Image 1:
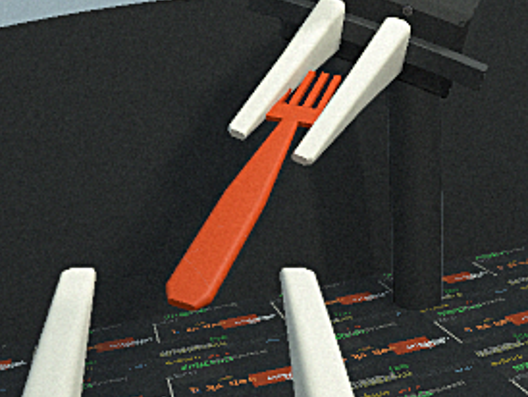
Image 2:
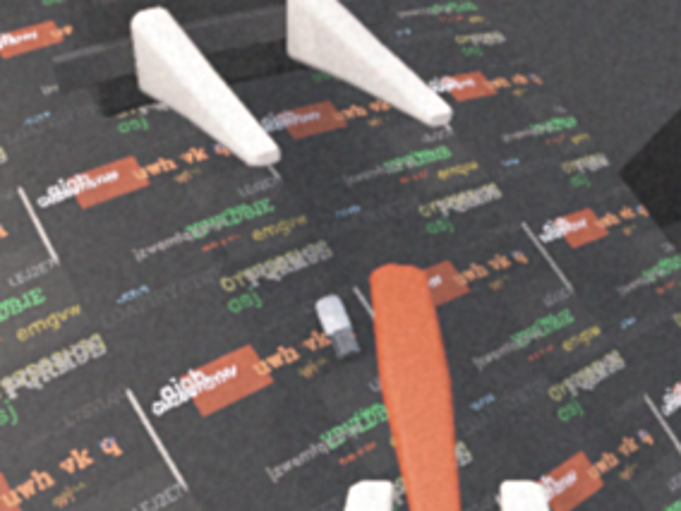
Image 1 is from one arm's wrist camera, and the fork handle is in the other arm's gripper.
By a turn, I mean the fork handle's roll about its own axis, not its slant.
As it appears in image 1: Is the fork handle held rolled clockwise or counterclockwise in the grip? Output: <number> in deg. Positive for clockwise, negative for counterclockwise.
-7
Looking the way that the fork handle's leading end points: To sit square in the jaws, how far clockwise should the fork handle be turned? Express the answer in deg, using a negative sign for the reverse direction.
-7
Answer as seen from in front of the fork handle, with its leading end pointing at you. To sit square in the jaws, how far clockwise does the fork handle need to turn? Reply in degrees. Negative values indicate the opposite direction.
7
